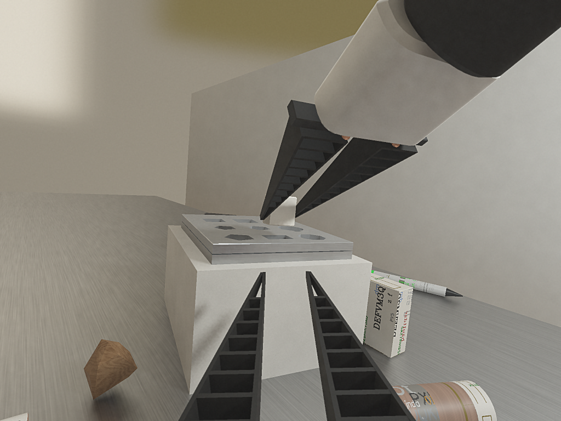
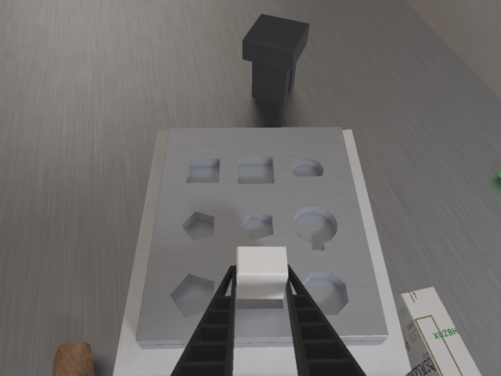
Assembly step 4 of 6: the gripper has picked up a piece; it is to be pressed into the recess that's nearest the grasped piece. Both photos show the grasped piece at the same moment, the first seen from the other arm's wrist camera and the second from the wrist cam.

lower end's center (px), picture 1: (278, 224)
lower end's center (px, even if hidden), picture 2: (259, 285)
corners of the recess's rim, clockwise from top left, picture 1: (261, 235), (285, 235), (294, 239), (268, 239)
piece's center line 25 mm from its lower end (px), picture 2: (262, 259)
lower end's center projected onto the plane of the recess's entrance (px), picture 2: (258, 293)
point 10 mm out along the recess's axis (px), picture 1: (278, 225)
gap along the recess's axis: 11 mm
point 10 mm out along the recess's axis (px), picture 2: (259, 285)
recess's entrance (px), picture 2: (259, 293)
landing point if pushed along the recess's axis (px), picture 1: (277, 237)
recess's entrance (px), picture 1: (277, 237)
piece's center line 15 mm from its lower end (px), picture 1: (279, 207)
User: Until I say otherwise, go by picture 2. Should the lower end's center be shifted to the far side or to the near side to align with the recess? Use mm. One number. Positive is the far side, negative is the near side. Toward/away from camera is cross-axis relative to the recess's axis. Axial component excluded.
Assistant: 0
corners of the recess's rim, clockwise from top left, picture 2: (236, 279), (281, 279), (283, 308), (236, 309)
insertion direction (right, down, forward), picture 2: [-0.01, 0.61, 0.79]
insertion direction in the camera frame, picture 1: [-0.09, 0.99, 0.10]
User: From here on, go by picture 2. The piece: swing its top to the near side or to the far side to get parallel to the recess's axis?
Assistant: near side
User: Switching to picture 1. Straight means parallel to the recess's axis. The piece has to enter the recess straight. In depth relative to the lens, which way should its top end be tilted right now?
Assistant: Toward the lens
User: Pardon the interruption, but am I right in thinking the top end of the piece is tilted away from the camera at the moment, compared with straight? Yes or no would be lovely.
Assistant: Yes
